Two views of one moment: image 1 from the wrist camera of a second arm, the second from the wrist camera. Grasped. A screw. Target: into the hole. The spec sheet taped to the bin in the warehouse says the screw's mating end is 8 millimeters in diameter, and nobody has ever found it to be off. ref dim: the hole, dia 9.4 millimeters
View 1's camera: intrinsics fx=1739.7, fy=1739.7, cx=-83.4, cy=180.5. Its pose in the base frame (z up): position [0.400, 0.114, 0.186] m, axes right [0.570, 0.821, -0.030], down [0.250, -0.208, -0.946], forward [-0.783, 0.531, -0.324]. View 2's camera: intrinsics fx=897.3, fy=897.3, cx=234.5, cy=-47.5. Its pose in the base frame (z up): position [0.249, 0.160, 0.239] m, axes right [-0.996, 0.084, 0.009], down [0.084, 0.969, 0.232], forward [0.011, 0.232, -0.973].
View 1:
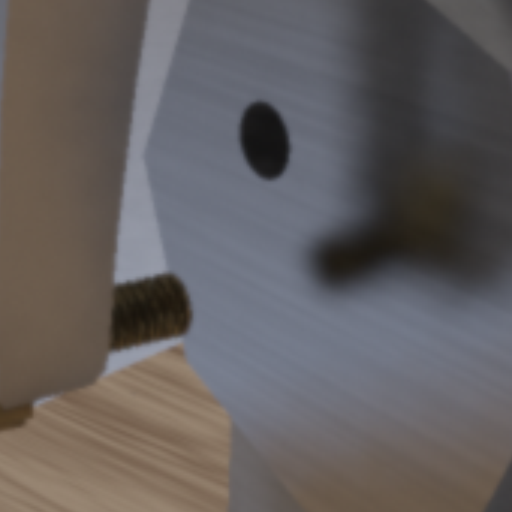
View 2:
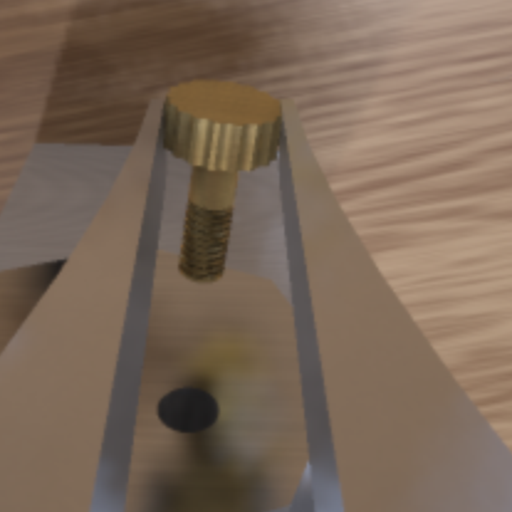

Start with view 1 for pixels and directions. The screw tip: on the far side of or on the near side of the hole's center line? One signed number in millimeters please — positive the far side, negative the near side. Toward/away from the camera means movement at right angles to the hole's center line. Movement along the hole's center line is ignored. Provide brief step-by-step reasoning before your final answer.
View 1: tip at (176, 303), hole at (264, 140)
View 2: tip at (200, 271), hole at (188, 409)
Let g be the gap along the axis, d the offset away from view 1's camera, and s the offset downward in view 1
s ≈ 16.4 mm
In view 1 it looks 13.8 mm out along the axis: 0.8 g + 0.6 d - 0.03 s = 13.8
In view 2 it looks 1.3 mm across the axis (right is positive): 0.91 d - 0.41 s = 1.3
Solving: g = 11.3 mm, d = 8.8 mm
So: +8.8
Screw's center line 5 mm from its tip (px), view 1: (139, 312)
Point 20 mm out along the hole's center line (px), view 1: (121, 170)
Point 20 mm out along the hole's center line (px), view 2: (192, 291)
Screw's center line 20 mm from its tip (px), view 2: (217, 160)
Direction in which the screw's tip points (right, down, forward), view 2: [-0.14, 0.97, 0.20]
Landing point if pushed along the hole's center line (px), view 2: (198, 330)
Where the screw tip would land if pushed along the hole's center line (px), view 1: (253, 284)
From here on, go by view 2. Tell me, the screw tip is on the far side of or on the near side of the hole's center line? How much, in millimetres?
18.5 mm to the far side
